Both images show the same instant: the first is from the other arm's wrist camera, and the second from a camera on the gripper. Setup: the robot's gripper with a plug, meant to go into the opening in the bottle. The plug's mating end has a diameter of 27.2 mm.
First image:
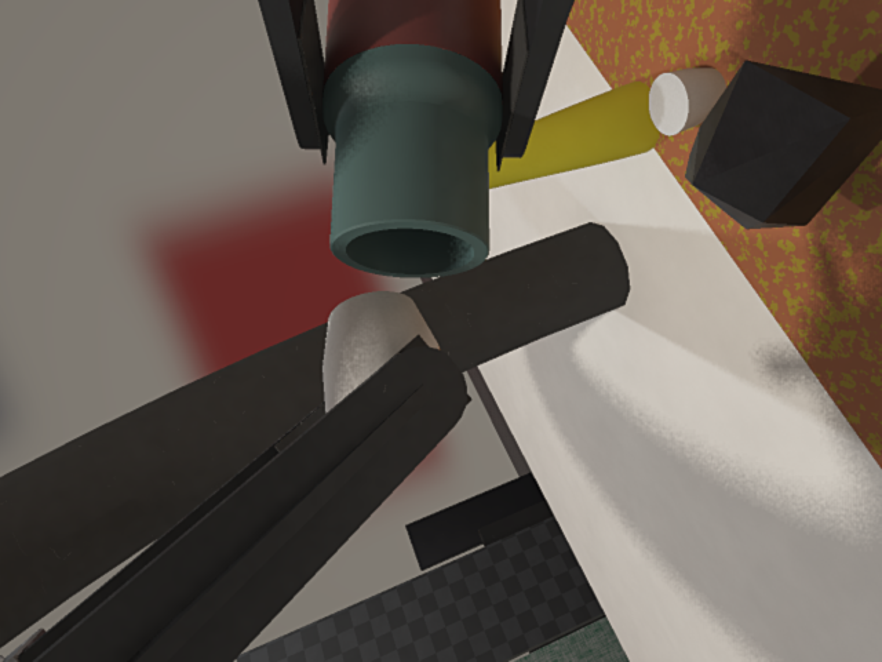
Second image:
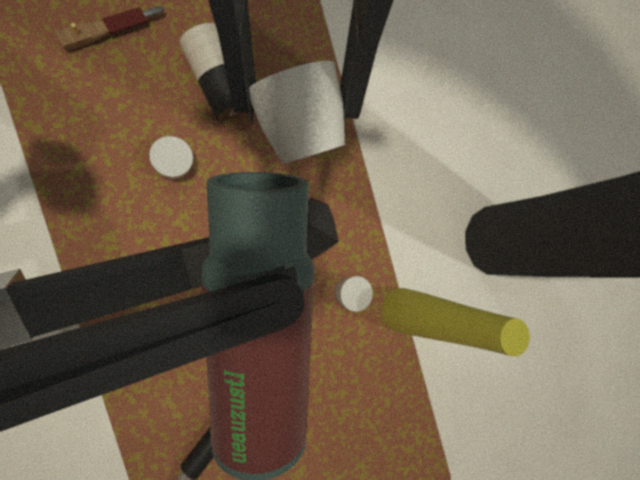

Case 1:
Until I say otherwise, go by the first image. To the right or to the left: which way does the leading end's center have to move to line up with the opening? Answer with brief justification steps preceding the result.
Leading end at (372, 316), opening at (410, 254)
Gap along the axis ≈ 10.0 mm
Pushed straight in, it lands at (374, 276)
Its miss has a component of 35.3 px to the left
Scale that way ≈ 4.33 px/mm
Offset = 35.3 / 4.33 = 8.2 mm
So: Right
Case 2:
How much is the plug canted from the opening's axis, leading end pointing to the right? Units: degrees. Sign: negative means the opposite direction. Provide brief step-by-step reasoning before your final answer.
Leading end at (372, 316)
10 mm back along its center line: (380, 352)
If it were straight, that would be at (371, 356)
The difference has a component of 9.1 px to the right
At about 4.26 px/mm, that's 9.1 / 4.26 = 2.1 mm
Its rear end leans asin(2.1 / 10) = 12° that way, so its leading end points to the left
So: -12
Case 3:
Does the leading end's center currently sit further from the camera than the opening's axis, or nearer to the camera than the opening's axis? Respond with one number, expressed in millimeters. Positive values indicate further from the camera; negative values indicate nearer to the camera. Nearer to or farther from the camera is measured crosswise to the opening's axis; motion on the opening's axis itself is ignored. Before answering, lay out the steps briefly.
The first image: leading end at (372, 316), opening at (410, 254)
The second image: leading end at (313, 154), opening at (258, 180)
Let g be the gap along the axis, d the offset away from the first image's camera, and s the offset to the right in the first image
s ≈ -8.1 mm
In the first image it looks 15.1 mm out along the axis: 0.94 g + 0.35 d + 0.01 s = 15.1
In the second image it looks 18.0 mm across the axis (right is positive): 0.98 d - 0.19 s = 18.0
Solving: g = 9.9 mm, d = 16.8 mm
So: 16.8
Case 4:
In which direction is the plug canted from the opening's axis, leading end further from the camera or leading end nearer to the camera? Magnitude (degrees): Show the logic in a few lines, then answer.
If it were straight, the plug would be seen about 76° from end-on
It's seen about 60° from end-on
Its rear end leans 76 - 60 = 16° nearer to the camera, so its leading end points further from the camera
So: 16° further
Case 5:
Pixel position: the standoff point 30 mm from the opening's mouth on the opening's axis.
(407, 392)
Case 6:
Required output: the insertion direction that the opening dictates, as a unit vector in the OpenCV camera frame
[0.01, -0.98, 0.21]
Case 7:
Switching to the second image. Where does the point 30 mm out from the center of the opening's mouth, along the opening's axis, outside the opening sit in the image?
(257, 86)
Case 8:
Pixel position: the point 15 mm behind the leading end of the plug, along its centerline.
(299, 108)
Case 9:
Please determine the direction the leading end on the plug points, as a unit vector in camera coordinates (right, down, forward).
[0.29, 0.93, 0.22]
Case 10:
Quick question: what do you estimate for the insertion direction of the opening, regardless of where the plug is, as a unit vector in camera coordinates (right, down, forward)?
[-0.05, 0.94, 0.34]
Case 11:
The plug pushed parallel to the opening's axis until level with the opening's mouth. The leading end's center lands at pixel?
(312, 184)
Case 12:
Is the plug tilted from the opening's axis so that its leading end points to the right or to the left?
Right
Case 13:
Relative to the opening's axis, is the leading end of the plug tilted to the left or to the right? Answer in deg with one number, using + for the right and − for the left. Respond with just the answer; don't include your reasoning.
19
